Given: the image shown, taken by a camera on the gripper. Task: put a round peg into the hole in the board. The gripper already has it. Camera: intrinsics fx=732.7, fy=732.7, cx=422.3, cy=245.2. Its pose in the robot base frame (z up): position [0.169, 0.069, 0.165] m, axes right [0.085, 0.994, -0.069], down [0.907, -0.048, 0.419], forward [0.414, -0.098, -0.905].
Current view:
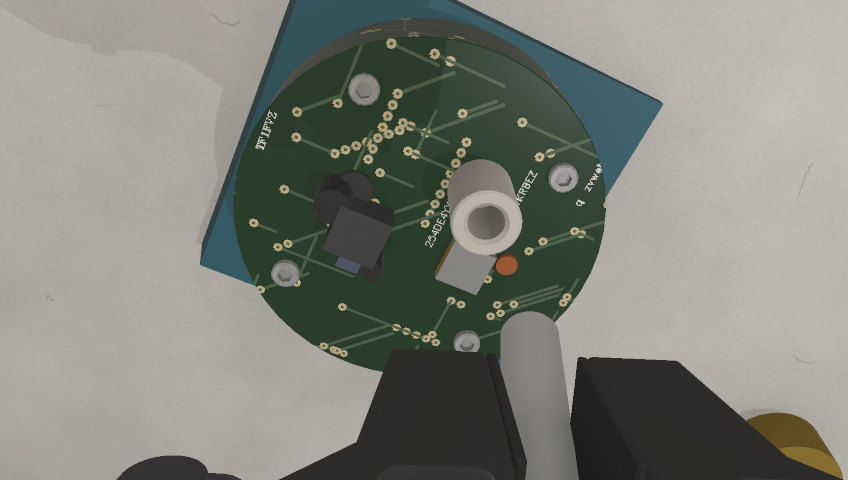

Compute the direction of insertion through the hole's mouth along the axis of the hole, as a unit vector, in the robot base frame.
[-0.04, -0.07, -1.00]
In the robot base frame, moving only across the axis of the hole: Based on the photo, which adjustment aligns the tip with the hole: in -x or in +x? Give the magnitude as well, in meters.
+x, 0.009 m
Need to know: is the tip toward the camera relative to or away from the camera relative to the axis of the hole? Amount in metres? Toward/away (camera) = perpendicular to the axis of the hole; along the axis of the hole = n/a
Toward, 0.009 m
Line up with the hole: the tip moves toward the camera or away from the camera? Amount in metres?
Away, 0.009 m
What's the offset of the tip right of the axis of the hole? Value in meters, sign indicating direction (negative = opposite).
0.003
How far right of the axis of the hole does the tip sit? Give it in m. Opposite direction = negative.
0.003
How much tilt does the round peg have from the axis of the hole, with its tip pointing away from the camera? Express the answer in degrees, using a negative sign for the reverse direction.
3
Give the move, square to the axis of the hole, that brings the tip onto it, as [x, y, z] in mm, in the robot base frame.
[9.2, -1.2, -0.3]
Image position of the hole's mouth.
(486, 224)
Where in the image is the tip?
(529, 334)
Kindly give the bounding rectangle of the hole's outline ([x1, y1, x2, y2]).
[467, 207, 505, 241]
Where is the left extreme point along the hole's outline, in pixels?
(467, 228)
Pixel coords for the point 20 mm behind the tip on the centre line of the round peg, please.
(537, 450)
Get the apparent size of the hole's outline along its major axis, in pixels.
38 px
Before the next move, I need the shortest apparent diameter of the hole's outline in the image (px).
34 px
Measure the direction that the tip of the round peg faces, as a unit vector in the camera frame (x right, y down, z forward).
[0.10, -0.42, 0.90]
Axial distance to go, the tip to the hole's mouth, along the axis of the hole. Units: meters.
0.050 m
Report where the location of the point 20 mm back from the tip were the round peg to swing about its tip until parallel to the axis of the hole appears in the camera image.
(559, 457)
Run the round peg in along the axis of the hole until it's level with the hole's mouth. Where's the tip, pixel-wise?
(491, 176)
